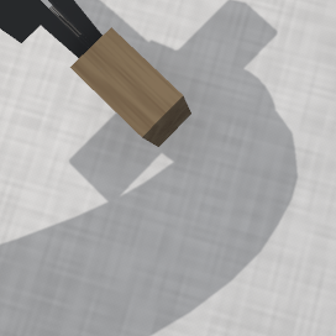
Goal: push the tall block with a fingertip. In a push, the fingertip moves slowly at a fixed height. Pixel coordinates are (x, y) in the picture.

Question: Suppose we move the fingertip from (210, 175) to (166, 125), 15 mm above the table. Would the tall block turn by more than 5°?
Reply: No.
